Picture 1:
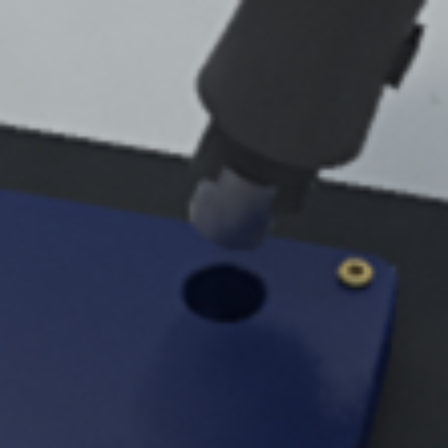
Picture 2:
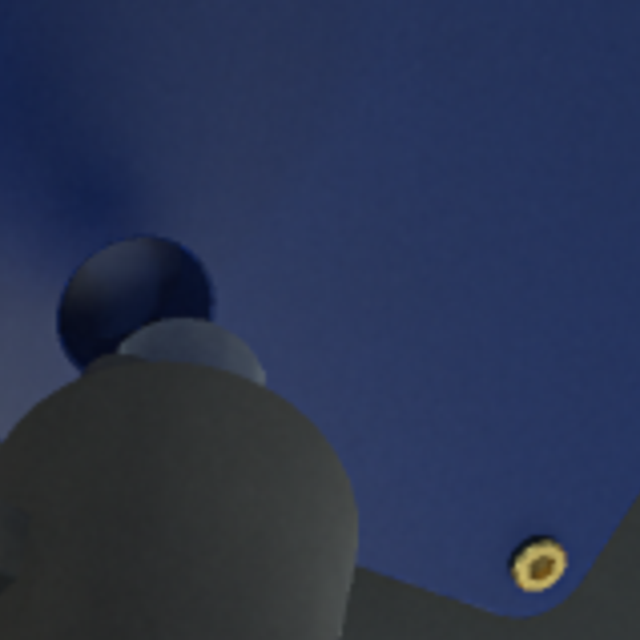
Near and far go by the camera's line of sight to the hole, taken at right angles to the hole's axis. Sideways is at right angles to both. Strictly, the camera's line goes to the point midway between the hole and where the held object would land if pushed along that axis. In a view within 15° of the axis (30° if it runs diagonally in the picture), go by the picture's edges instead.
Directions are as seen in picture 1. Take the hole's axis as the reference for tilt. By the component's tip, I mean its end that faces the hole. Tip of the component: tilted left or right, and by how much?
Left by 19°
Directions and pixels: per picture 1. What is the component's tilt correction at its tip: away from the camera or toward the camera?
The tip needs 5° away from the camera.
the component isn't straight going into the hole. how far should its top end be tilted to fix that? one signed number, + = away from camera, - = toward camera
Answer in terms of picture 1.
-5°
